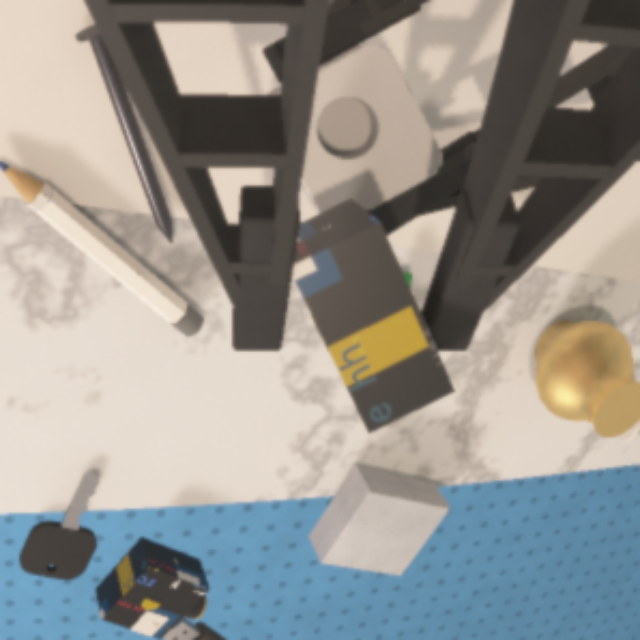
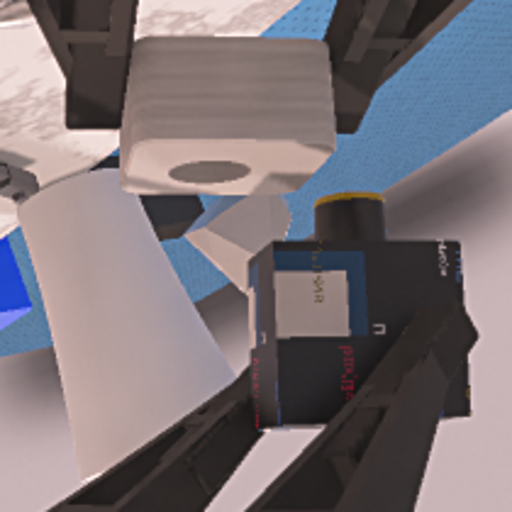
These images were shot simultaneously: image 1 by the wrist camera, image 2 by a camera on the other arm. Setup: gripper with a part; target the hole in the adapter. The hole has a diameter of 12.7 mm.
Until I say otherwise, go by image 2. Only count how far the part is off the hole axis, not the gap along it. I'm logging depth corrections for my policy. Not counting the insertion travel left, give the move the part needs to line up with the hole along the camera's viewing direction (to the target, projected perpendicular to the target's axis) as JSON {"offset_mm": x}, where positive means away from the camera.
{"offset_mm": -22.0}
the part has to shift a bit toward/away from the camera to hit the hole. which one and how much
toward, 22.0 mm
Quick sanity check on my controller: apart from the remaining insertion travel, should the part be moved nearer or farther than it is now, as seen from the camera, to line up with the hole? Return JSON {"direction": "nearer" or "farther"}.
{"direction": "nearer"}
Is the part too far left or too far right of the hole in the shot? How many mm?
Right, 22.3 mm
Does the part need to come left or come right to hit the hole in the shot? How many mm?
Left, 22.3 mm
